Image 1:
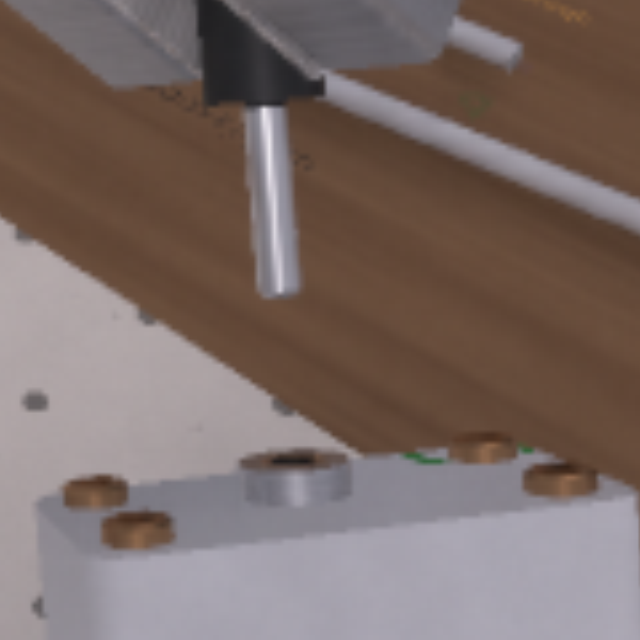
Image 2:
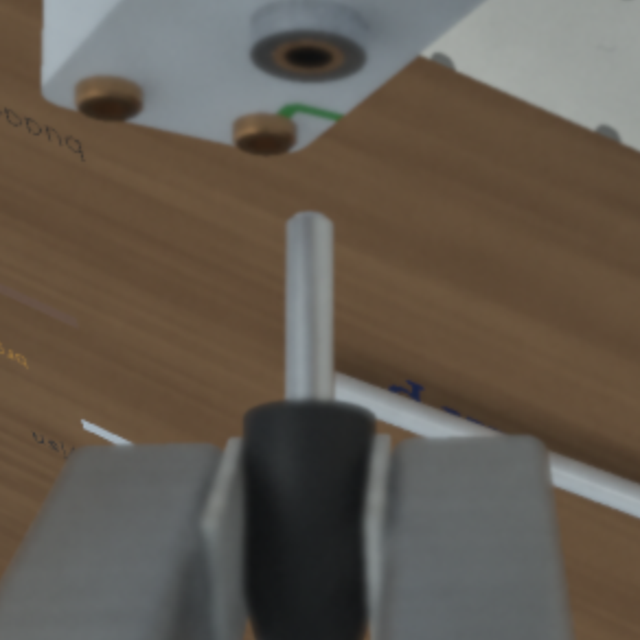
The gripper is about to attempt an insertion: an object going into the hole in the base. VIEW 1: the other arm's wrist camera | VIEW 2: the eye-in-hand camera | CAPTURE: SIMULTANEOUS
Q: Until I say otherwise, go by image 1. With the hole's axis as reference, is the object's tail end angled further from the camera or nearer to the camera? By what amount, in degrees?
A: 0°
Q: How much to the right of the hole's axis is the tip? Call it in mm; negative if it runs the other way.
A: 0.0
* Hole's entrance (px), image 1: (293, 460)
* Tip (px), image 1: (280, 296)
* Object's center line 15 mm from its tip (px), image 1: (267, 133)
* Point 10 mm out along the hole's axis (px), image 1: (284, 352)
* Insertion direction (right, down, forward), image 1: [0.09, 1.00, 0.03]
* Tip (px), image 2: (309, 218)
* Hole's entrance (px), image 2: (308, 57)
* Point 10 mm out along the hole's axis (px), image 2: (309, 162)
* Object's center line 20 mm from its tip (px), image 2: (309, 441)
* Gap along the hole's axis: 15.2 mm
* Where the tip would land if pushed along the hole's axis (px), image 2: (308, 57)
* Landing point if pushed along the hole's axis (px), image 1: (293, 460)
